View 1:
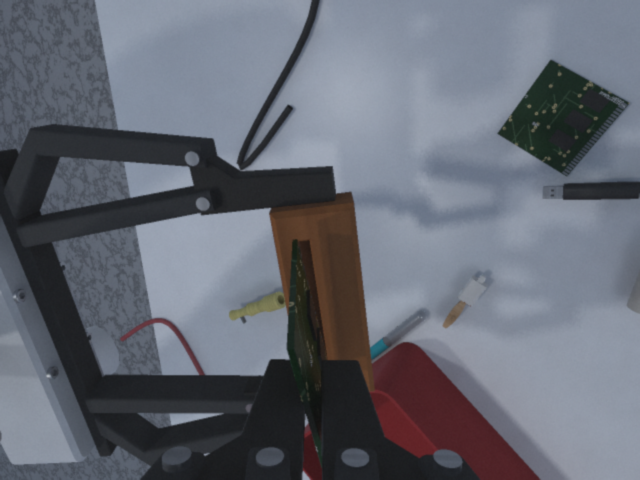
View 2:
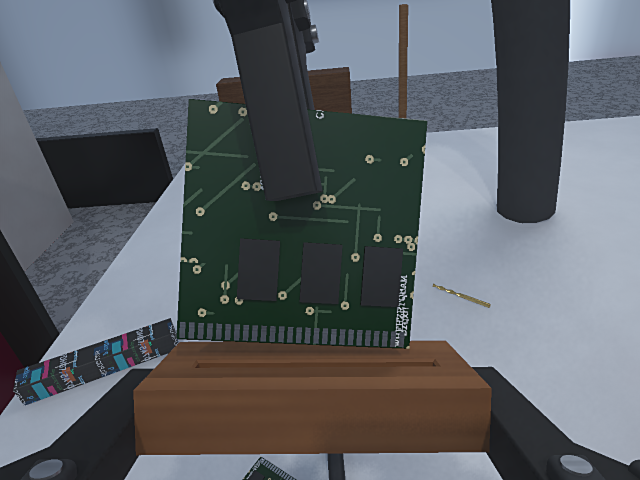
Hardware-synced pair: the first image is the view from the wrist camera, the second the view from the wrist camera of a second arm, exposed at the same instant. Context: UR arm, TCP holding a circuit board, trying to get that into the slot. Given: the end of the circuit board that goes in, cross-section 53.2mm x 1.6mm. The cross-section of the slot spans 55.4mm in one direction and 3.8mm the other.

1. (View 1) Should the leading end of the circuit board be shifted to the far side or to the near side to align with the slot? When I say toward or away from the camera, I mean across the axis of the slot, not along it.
Far side
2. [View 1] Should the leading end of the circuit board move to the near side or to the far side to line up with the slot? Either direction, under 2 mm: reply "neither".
Far side
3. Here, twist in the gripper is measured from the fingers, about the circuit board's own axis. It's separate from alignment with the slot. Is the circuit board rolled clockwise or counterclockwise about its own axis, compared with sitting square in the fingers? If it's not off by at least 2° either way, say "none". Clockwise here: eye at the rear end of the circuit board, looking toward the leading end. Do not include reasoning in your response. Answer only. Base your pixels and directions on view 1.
Counterclockwise
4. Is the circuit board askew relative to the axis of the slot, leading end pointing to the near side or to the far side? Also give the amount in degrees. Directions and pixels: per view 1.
Near side, 4°
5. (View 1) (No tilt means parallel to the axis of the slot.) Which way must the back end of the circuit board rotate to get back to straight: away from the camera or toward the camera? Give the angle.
Toward the camera, 4°
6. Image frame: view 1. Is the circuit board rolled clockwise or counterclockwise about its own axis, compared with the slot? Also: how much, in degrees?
Counterclockwise, 4°
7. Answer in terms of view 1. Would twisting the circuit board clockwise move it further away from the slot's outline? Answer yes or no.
No
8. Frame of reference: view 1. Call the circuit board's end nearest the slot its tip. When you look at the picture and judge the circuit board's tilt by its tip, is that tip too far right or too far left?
The tip is too far left.
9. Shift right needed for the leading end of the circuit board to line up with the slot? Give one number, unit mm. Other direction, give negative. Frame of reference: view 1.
+0.9
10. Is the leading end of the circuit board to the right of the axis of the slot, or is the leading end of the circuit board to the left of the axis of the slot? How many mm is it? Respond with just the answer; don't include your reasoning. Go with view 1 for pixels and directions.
Left, 0.9 mm
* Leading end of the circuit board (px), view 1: (312, 309)
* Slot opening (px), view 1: (315, 314)
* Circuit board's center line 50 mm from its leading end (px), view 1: (317, 431)
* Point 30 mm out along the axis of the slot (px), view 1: (313, 369)
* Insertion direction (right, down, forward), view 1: [0.01, -0.35, 0.94]
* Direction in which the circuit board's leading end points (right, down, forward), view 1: [-0.04, -0.41, 0.91]
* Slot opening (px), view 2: (316, 363)
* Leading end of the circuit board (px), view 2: (295, 343)
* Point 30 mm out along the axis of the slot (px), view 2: (316, 233)
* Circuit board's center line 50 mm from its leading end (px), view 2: (309, 124)
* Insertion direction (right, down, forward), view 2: [0.00, 1.00, 0.09]
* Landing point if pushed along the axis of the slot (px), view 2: (295, 363)
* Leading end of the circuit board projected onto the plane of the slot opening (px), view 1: (313, 302)
